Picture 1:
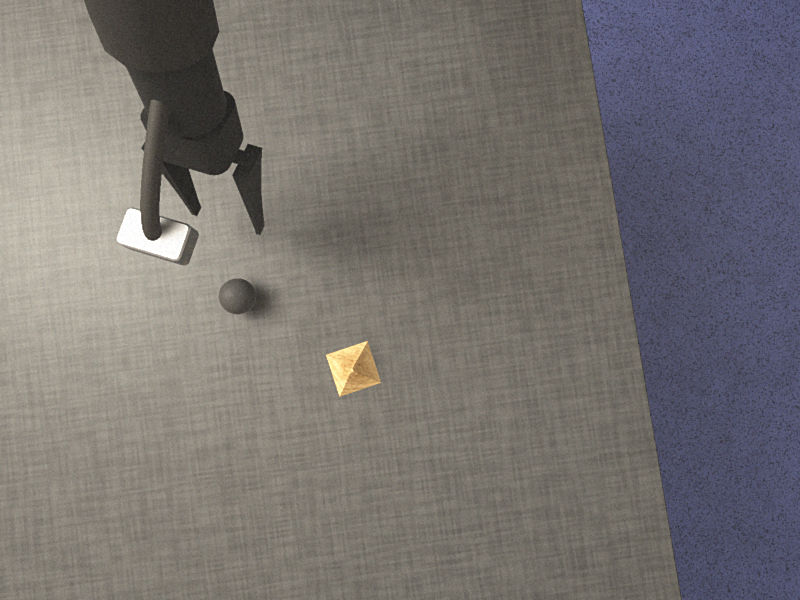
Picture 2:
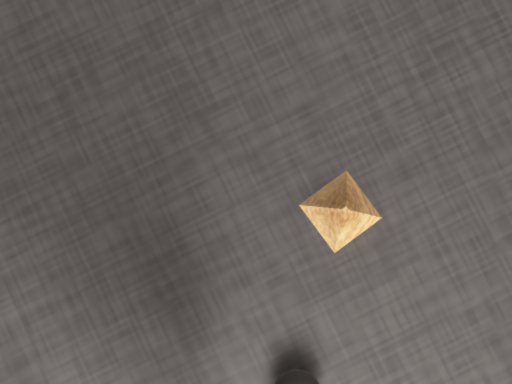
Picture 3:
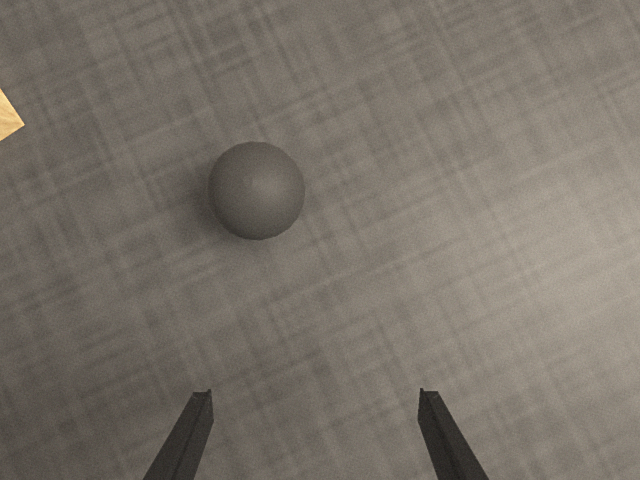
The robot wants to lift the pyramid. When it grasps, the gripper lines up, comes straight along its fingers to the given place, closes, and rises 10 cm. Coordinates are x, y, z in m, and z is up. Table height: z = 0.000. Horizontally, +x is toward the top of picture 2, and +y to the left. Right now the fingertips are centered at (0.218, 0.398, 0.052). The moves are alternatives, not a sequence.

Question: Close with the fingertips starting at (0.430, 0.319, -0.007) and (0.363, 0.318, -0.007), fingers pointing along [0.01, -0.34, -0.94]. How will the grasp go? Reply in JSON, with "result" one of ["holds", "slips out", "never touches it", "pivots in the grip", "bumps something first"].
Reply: {"result": "bumps something first"}

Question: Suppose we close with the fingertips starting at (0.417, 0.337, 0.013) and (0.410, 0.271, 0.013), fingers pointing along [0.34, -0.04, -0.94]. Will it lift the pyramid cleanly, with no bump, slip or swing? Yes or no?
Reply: No

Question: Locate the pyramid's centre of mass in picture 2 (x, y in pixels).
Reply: (341, 210)
